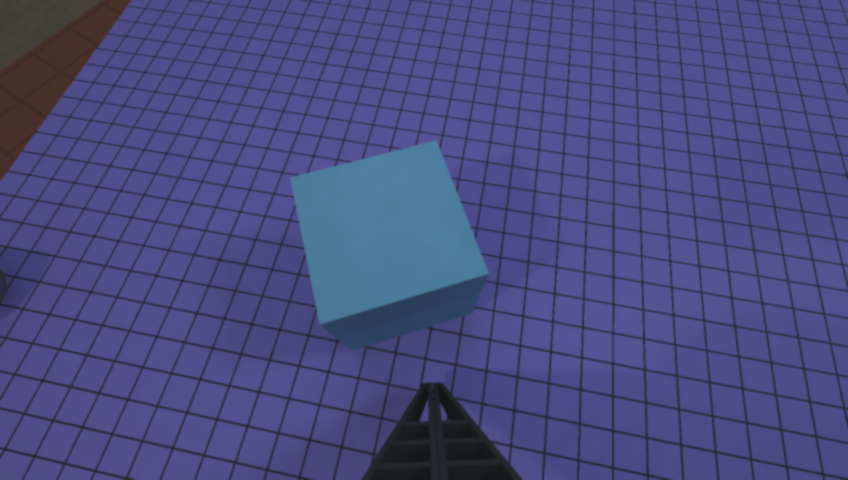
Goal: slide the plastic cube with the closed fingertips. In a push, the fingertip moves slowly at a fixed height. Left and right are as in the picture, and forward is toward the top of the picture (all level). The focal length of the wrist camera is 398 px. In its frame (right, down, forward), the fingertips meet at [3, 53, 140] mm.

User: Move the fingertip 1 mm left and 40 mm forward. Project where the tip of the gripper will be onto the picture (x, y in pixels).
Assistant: [428, 282]

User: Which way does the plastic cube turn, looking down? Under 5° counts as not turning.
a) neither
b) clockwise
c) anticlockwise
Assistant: c

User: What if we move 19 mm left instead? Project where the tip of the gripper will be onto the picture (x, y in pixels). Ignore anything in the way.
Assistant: [379, 390]

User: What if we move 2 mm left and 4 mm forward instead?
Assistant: [426, 378]

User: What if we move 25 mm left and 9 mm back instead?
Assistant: [360, 417]
